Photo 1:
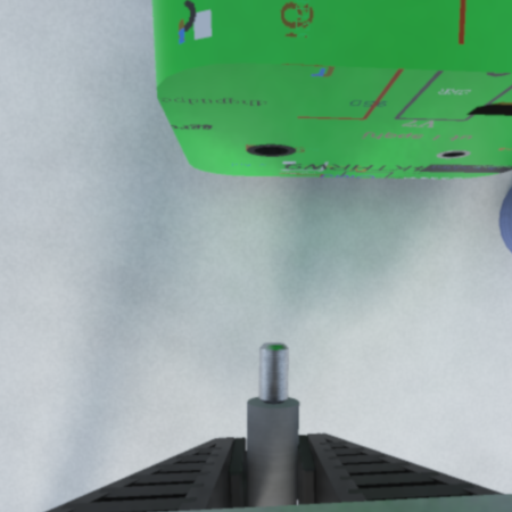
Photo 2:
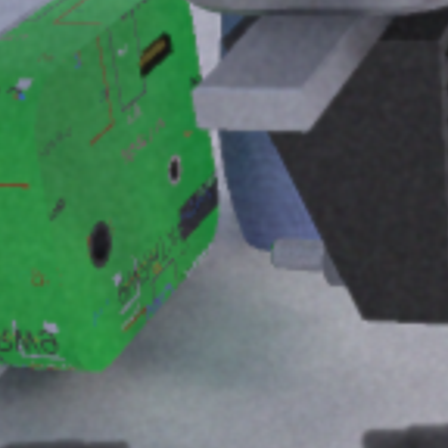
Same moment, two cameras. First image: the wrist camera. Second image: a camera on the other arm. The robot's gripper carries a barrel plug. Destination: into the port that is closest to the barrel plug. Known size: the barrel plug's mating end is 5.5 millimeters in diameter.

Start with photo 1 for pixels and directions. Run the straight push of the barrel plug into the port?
Yes. It's lined up and straight, so slide it straight in.
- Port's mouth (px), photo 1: [271, 150]
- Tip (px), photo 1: [274, 343]
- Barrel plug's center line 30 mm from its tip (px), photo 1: [272, 496]
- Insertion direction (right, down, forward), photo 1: [-0.01, -0.98, -0.18]
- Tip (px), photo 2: [274, 253]
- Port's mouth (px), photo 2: [100, 244]
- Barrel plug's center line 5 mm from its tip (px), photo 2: [301, 254]
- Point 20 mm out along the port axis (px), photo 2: [203, 250]
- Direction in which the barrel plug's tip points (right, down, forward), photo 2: [-0.93, -0.05, 0.37]
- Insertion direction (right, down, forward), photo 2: [-0.94, -0.03, 0.34]
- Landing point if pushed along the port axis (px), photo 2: [100, 243]
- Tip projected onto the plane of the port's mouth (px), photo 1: [271, 150]

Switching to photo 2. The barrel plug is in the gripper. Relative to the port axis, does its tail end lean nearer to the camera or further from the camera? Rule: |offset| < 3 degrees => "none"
none
